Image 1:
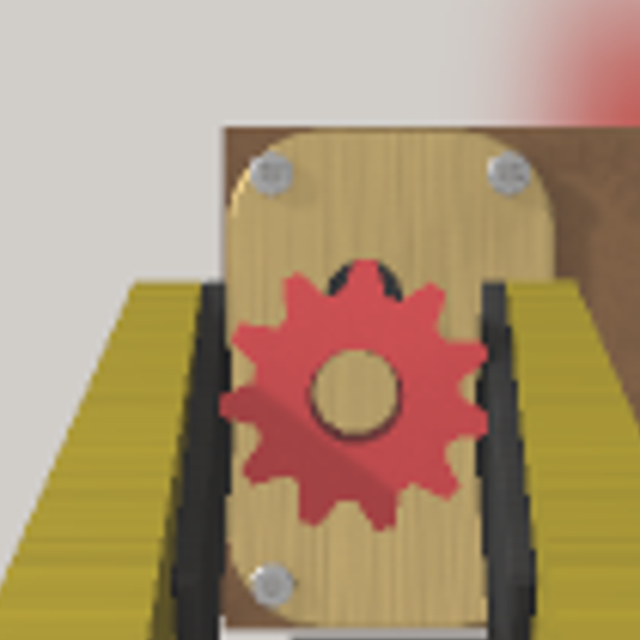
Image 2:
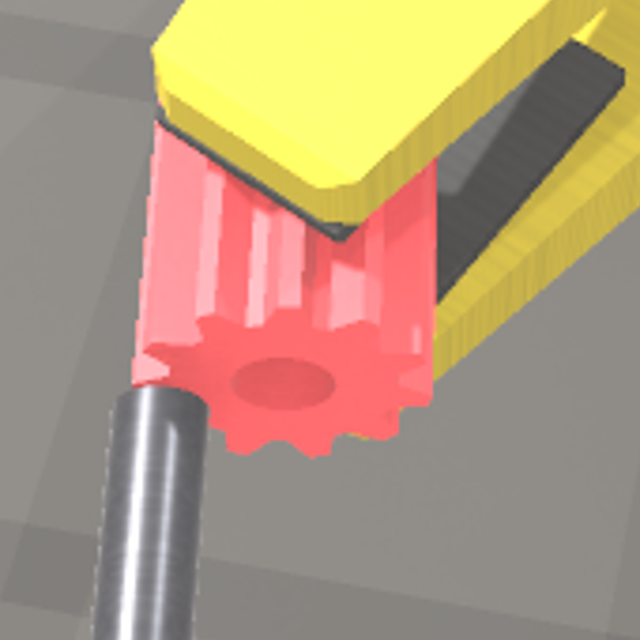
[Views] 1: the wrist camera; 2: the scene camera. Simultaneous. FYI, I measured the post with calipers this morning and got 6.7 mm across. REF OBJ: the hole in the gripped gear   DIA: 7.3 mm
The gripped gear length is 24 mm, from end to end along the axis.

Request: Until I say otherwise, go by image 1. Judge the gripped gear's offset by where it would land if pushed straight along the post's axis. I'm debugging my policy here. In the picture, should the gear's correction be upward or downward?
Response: Upward
